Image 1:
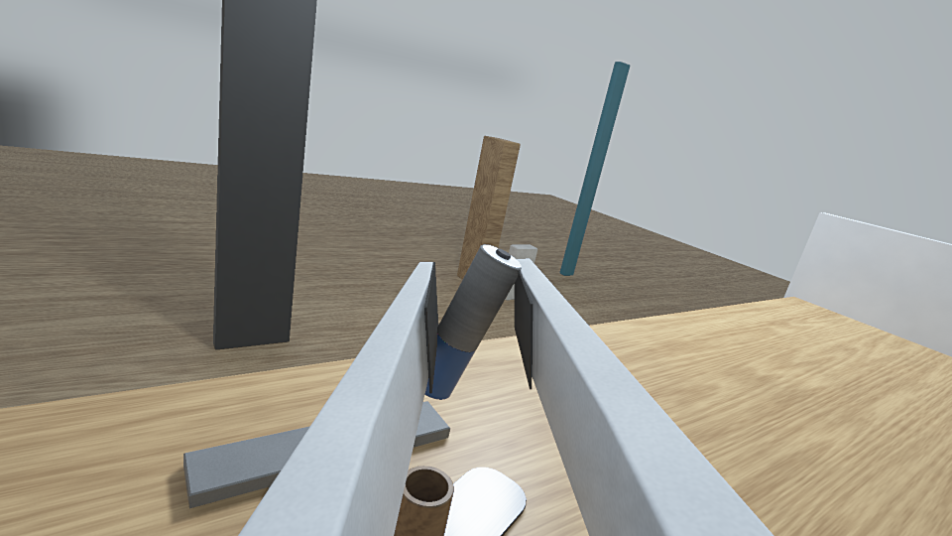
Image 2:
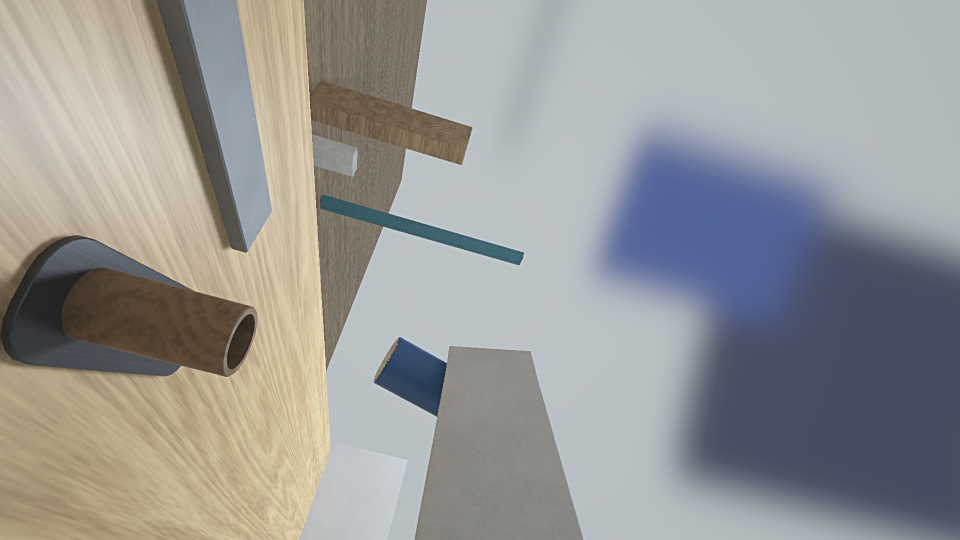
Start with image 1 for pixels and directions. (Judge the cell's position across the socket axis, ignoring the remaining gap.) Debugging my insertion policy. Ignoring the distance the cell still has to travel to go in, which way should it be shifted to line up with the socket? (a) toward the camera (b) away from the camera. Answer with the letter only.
a

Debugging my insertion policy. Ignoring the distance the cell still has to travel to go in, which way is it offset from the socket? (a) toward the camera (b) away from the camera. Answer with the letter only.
b

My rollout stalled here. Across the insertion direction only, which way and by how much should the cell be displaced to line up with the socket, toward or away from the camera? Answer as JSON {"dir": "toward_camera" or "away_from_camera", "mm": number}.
{"dir": "toward_camera", "mm": 1.5}

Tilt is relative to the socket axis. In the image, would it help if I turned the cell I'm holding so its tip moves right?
Yes

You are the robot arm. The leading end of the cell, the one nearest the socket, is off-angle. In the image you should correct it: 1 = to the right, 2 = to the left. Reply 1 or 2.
1

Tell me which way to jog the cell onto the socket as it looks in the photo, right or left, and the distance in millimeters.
Right, 5.1 millimeters

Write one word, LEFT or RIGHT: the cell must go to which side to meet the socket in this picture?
RIGHT
